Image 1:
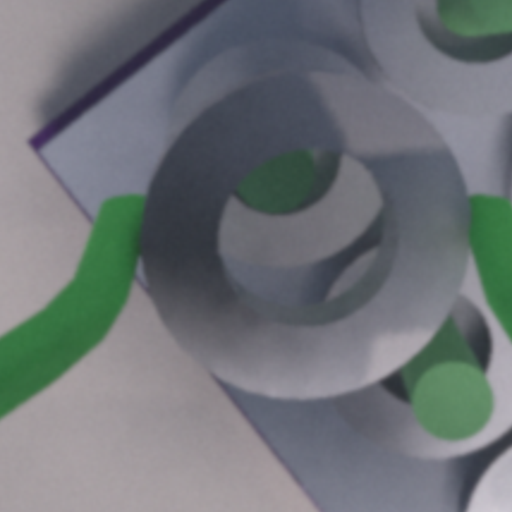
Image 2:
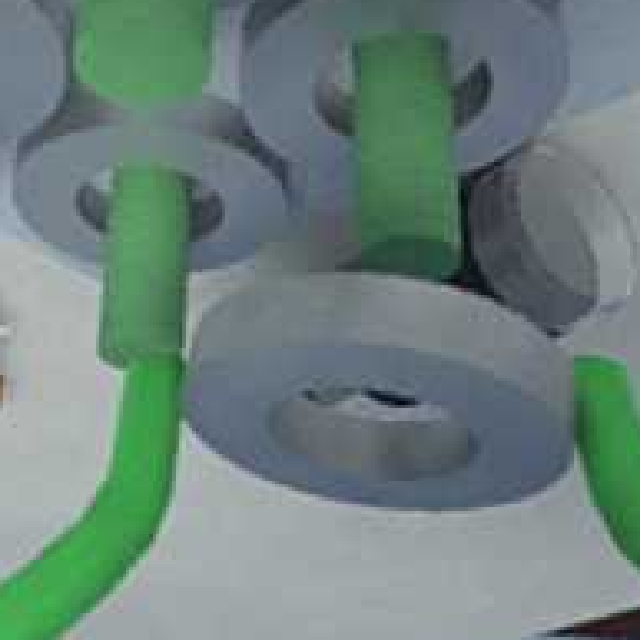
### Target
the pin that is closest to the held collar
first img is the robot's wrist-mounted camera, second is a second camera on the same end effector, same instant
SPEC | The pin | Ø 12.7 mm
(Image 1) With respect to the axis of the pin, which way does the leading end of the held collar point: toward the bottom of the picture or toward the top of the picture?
Up
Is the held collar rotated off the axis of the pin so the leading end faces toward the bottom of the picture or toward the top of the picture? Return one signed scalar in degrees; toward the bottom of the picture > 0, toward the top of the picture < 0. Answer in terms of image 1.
-3
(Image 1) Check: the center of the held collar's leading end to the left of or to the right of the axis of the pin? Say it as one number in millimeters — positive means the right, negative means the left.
+4.3
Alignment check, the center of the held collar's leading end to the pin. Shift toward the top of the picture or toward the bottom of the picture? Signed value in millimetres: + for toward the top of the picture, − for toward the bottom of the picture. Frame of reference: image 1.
+4.6
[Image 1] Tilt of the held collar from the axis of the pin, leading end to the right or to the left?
Left
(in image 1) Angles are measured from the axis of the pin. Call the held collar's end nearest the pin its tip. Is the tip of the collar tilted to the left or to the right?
The tip is tilted to the left.
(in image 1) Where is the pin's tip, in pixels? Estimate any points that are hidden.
[273, 172]
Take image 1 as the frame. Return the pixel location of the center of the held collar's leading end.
[300, 223]
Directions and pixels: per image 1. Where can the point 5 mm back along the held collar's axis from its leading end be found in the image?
[306, 233]
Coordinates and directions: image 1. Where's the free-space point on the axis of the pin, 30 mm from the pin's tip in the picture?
[264, 206]
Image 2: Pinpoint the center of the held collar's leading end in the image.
[379, 376]
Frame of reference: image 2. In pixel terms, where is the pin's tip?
[408, 262]
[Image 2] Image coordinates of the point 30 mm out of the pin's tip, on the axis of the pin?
[417, 499]
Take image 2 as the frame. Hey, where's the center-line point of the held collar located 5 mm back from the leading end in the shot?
[374, 416]
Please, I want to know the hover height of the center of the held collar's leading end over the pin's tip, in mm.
17.1
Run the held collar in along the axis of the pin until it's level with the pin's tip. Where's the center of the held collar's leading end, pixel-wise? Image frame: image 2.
[376, 242]
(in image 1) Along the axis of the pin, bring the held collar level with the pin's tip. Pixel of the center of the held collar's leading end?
[301, 201]
